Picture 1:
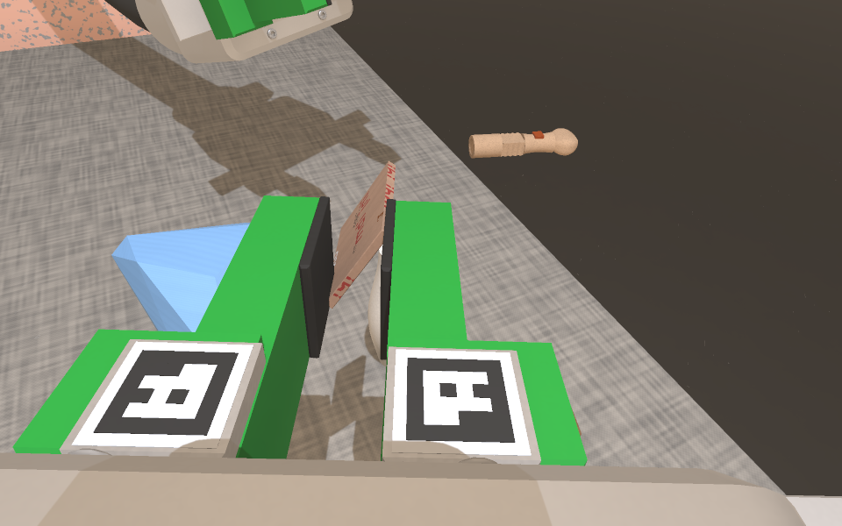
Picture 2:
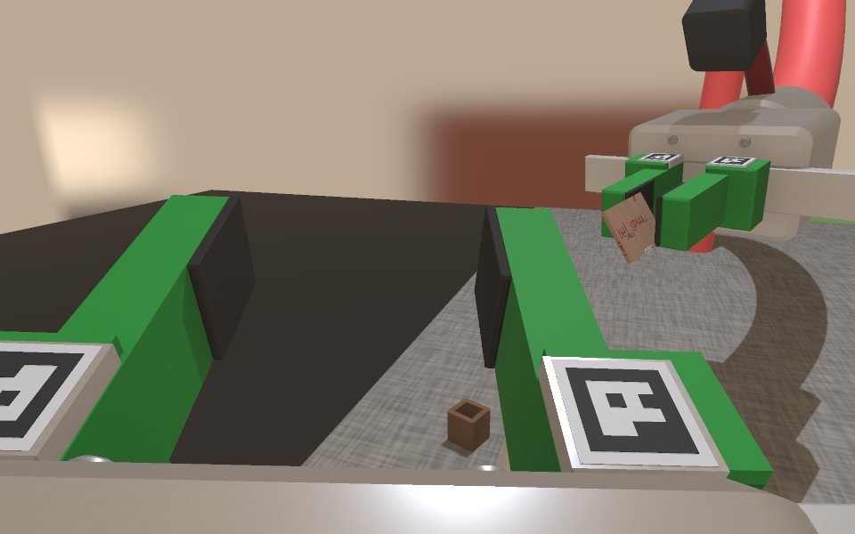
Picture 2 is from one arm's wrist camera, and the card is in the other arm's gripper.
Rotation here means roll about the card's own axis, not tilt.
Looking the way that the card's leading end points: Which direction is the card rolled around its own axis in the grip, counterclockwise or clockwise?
Clockwise
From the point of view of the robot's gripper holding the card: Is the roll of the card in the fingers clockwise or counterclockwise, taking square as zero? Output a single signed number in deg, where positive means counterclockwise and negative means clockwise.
-31.8
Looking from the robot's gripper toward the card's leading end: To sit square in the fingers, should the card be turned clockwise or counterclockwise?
Counterclockwise
